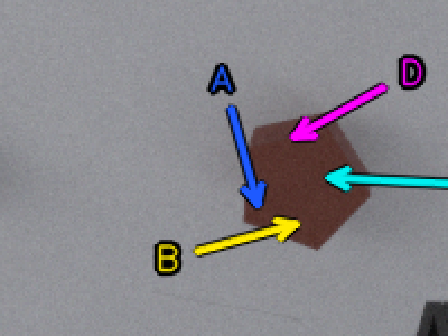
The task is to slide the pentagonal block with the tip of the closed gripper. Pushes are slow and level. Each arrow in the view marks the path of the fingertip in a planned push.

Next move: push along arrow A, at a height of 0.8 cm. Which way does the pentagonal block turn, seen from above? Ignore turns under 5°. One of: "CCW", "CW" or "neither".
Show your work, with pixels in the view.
The push goes from (231, 108) to (257, 204).
In the view, it goes mostly down.
The center of mass is at (303, 178).
The push's line passes left of the center of mass.
Pushing down, left of the center of mass, turns it counterclockwise.
Answer: CCW
